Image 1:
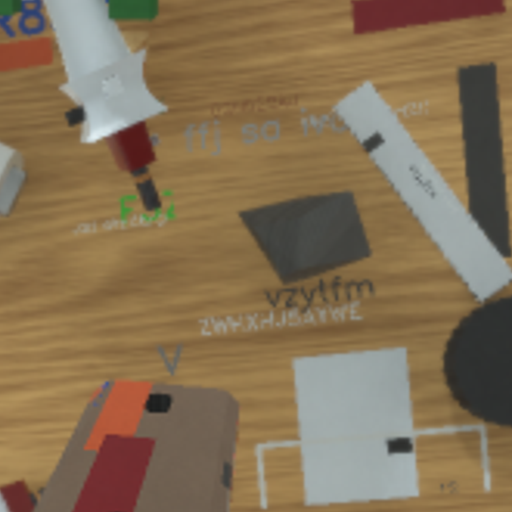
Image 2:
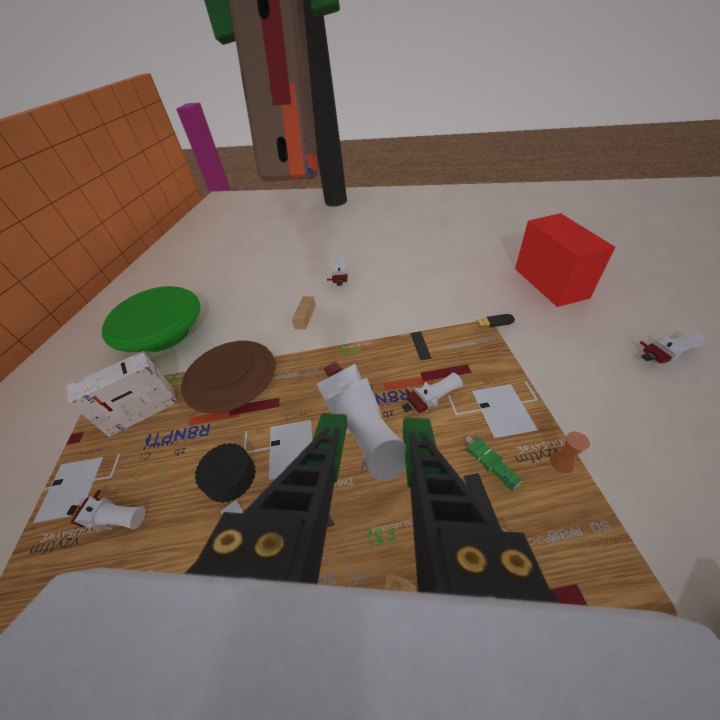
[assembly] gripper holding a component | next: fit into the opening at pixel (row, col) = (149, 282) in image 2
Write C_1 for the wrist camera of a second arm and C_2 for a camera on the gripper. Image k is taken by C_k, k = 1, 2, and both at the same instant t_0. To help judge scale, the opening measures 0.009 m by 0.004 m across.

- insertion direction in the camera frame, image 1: [-0.02, 0.93, 0.38]
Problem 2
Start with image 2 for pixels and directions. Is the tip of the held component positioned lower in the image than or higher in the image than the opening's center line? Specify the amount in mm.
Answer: lower, 96.0 mm
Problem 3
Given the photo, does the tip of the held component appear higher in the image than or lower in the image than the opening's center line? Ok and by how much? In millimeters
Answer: lower, 96.0 mm
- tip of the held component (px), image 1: (153, 208)
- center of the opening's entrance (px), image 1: (158, 403)
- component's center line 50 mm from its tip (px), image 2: (369, 430)
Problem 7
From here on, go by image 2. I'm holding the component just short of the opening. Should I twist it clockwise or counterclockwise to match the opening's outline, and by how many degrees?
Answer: Clockwise, 17 degrees.
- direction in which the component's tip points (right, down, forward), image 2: [-0.36, -0.41, 0.84]
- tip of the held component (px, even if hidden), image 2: (331, 372)
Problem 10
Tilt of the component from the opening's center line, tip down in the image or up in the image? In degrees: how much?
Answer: down, 1 degree
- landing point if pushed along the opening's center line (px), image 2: (334, 360)
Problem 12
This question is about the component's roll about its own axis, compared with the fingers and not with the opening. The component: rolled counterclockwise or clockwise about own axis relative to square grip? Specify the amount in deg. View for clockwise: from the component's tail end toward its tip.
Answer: counterclockwise, 21 degrees
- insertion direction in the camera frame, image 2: [0.06, -0.47, 0.88]
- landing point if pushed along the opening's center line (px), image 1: (150, 259)
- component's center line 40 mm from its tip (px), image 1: (89, 41)
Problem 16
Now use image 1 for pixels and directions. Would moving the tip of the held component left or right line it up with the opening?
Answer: right
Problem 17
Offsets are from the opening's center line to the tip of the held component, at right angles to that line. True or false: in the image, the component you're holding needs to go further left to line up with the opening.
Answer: False
